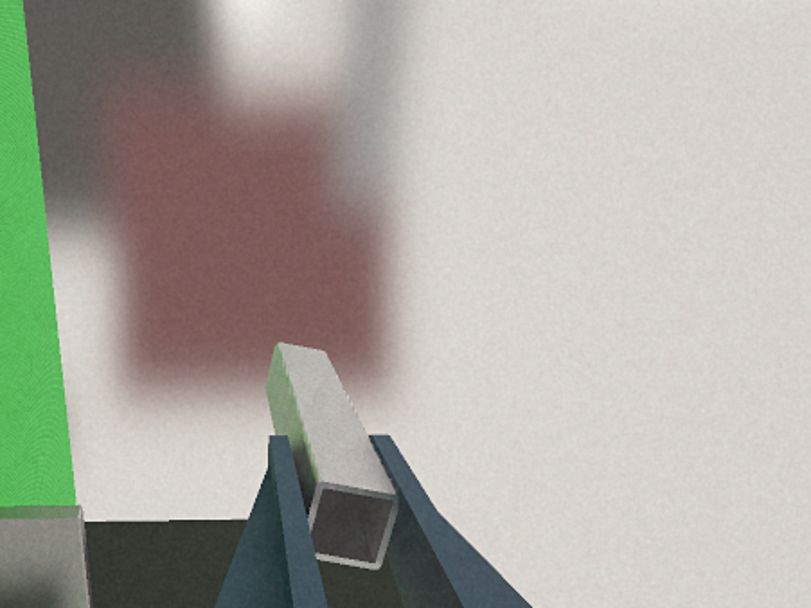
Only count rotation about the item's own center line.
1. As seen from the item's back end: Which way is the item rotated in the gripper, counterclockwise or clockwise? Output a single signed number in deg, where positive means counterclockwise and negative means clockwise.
-12
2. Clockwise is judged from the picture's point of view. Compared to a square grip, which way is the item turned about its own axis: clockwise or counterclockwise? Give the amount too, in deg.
Clockwise, 12°
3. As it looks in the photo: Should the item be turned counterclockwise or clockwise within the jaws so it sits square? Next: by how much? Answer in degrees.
Counterclockwise, 12°
